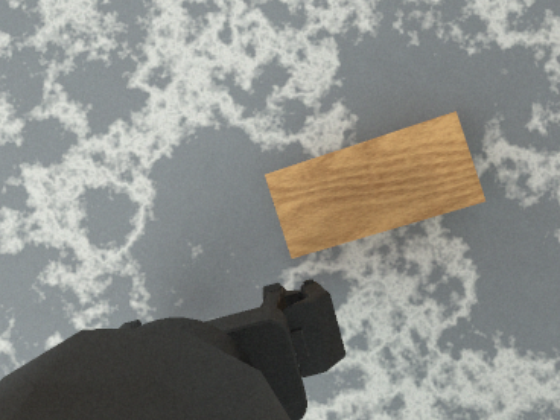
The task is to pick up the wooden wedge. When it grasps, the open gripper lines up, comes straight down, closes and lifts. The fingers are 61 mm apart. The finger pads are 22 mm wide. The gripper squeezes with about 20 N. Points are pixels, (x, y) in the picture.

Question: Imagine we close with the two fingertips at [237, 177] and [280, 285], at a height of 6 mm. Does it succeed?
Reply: No.
